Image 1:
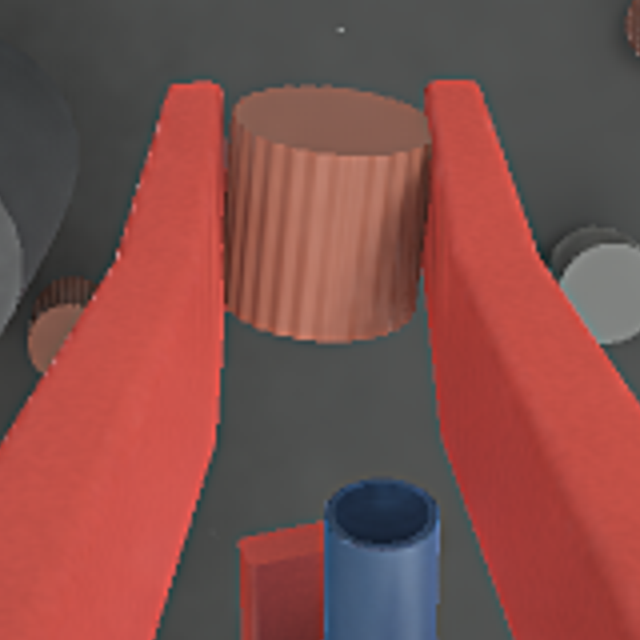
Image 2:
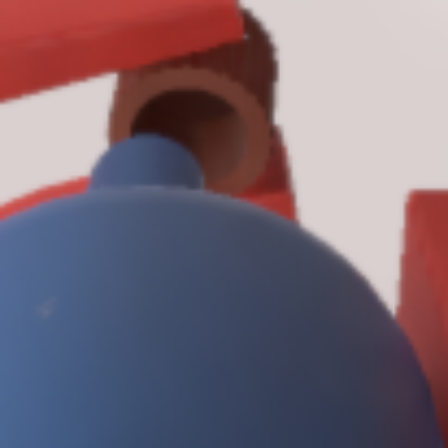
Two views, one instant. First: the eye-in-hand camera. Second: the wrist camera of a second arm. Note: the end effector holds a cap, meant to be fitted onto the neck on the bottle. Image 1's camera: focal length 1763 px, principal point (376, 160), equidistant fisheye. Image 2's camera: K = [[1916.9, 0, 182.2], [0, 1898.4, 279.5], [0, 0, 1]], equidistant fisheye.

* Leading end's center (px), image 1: (316, 297)
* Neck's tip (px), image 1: (382, 512)
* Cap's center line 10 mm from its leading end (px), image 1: (327, 191)
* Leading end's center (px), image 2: (189, 138)
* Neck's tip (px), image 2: (146, 187)
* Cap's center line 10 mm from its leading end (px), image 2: (196, 90)
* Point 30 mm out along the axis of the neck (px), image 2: (146, 67)
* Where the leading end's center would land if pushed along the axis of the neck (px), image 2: (193, 233)
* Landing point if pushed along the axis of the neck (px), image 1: (318, 494)

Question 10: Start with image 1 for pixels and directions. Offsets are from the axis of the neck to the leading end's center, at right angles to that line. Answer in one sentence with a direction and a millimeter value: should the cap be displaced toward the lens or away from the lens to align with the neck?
It should be displaced 2.8 mm toward the lens.

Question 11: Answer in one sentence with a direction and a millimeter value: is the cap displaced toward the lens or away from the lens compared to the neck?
It is displaced 2.8 mm away from the lens.

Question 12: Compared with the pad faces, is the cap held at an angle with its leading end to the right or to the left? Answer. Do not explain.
Left

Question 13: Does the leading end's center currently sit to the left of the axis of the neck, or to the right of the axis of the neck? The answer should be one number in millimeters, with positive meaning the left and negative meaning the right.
5.9

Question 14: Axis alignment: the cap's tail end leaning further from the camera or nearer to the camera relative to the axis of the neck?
Further

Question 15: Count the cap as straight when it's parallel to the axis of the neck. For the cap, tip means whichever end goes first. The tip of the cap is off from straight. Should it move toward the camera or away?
away

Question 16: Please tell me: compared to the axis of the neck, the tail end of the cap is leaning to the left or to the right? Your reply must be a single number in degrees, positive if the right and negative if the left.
6

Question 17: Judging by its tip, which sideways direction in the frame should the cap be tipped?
Right

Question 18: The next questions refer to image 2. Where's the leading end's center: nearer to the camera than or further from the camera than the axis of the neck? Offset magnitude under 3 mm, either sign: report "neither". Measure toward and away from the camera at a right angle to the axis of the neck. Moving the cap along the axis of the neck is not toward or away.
Further

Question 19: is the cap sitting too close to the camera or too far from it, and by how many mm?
too far from the camera, 4.9 mm

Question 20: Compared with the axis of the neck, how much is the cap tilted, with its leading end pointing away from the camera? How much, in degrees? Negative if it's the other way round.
8
